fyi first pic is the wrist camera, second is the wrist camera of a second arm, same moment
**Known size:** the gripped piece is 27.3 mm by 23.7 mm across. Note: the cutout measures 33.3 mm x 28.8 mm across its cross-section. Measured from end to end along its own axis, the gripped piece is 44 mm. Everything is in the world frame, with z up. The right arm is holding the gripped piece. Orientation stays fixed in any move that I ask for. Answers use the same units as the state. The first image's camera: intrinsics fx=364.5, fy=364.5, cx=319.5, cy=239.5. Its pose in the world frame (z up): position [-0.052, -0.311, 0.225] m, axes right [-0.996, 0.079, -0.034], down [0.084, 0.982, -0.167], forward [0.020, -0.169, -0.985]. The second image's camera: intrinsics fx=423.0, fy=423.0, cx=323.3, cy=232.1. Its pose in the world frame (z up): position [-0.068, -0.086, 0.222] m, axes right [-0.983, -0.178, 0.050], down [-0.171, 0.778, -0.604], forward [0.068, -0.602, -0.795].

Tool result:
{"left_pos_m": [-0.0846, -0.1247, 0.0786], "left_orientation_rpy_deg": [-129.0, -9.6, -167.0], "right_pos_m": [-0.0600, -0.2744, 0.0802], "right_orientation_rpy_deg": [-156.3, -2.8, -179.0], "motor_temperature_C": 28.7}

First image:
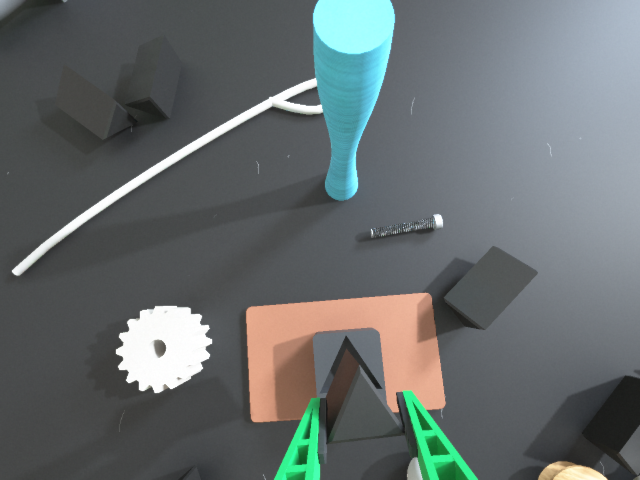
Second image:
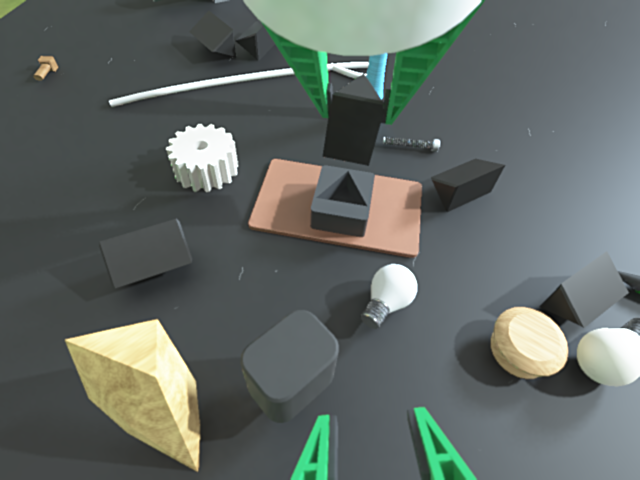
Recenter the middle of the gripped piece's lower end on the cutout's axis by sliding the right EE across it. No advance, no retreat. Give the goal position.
[-0.0611, -0.2739, 0.0802]

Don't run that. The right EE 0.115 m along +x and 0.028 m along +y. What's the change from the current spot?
[0.1150, 0.0280, 0.0000]
